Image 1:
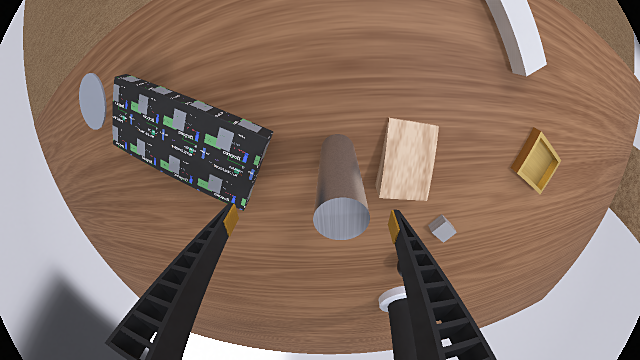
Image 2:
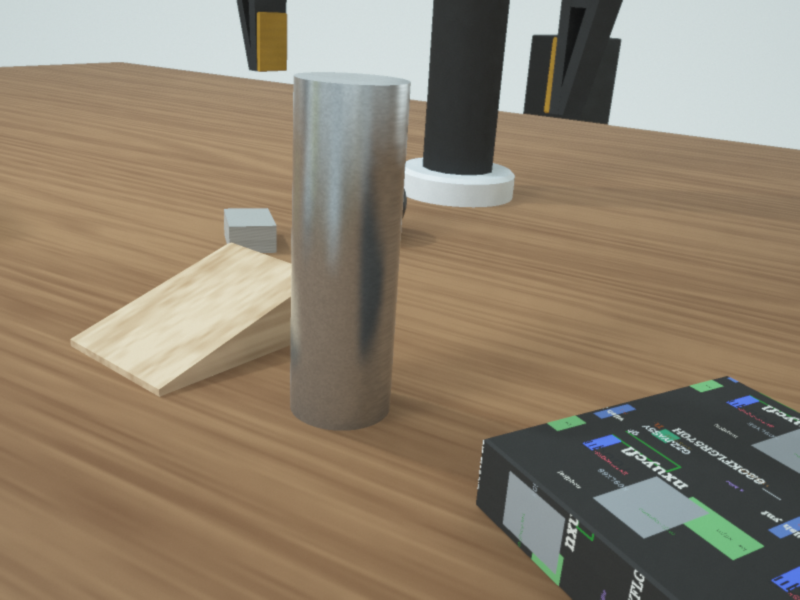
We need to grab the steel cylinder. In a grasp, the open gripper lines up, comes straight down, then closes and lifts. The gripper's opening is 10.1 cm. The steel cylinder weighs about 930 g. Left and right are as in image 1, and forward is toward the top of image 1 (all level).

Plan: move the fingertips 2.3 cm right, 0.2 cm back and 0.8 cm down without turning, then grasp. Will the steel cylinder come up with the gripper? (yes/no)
yes

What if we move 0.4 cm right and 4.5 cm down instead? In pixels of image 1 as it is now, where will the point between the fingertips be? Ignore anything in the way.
(320, 179)

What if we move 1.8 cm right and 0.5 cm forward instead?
(340, 210)
